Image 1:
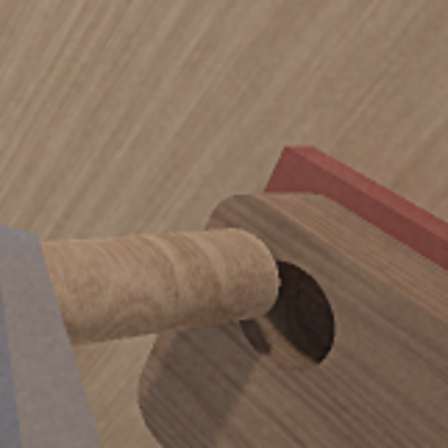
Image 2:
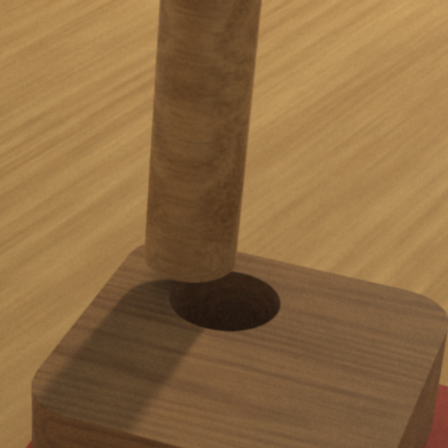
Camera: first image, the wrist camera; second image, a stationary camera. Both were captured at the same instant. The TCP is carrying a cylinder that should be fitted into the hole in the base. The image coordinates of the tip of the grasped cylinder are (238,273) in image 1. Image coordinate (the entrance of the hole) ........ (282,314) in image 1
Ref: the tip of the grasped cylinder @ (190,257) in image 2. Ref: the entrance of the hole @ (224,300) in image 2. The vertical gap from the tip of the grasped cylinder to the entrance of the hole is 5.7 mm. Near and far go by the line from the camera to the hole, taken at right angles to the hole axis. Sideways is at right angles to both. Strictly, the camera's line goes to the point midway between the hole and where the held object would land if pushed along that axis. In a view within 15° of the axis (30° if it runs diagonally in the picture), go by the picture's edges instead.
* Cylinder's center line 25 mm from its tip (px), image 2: (198,152)
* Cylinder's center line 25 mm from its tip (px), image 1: (162,281)
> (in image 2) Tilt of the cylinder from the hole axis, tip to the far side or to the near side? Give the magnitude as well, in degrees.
1° to the far side
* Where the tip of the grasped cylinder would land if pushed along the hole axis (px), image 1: (254,271)
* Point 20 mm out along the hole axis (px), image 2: (230,217)
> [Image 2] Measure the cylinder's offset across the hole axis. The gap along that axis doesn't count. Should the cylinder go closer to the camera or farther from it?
Closer
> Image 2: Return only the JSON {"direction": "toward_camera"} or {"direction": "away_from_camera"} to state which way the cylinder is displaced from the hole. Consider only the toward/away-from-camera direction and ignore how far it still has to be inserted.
{"direction": "away_from_camera"}
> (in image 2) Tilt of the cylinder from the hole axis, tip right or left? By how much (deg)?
1° left
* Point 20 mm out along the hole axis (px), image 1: (222,322)
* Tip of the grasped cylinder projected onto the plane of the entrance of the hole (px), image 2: (188,280)
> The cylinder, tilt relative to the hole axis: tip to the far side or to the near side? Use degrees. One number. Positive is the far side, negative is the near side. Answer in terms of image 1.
+1
